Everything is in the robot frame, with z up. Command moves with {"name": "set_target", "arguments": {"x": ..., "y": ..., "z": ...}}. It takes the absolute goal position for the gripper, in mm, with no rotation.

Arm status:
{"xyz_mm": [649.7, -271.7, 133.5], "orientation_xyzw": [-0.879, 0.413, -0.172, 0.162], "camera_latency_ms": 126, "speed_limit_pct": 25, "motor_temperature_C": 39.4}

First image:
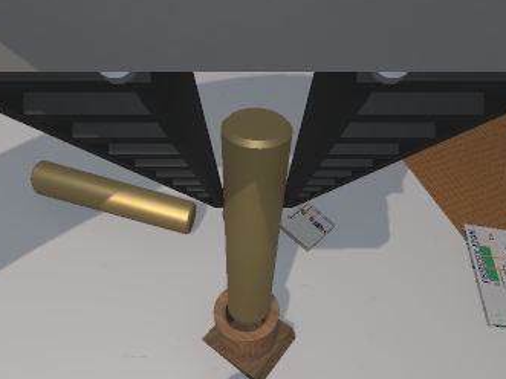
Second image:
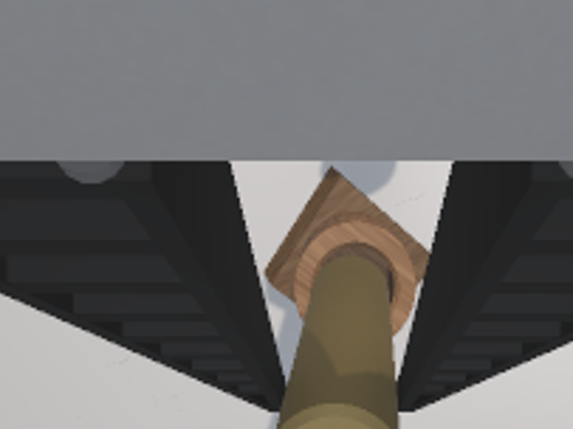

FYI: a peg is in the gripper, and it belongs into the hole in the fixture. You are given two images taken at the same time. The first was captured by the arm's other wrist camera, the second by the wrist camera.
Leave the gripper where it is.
{"name": "set_target", "arguments": {"x": 649.7, "y": -271.7, "z": 133.5}}

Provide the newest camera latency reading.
126 ms
